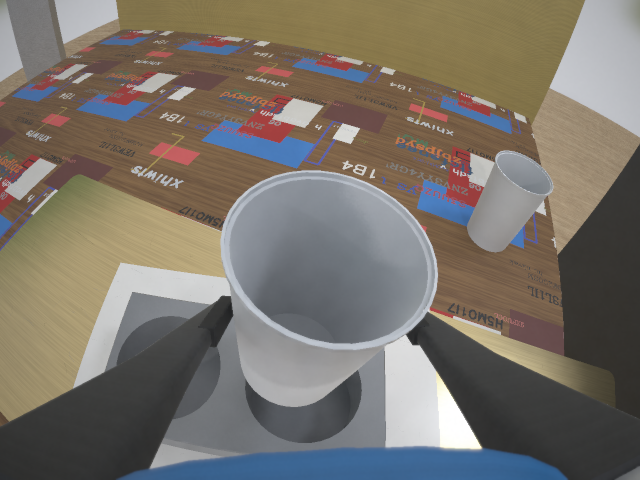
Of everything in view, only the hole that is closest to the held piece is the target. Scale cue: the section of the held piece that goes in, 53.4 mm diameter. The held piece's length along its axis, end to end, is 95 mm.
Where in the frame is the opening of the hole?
(303, 386)
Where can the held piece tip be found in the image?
(291, 357)
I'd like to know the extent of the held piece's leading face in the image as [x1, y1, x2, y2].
[240, 312, 340, 406]
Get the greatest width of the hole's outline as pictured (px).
116
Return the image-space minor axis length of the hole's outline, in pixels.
108
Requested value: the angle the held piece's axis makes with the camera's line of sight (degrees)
22
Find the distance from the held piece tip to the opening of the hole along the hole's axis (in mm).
22
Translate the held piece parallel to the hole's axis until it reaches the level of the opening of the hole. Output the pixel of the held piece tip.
(290, 371)
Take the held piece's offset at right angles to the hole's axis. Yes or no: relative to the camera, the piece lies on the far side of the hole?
Yes
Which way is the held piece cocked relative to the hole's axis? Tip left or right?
Left
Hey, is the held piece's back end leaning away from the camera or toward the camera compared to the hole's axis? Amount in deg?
1° away
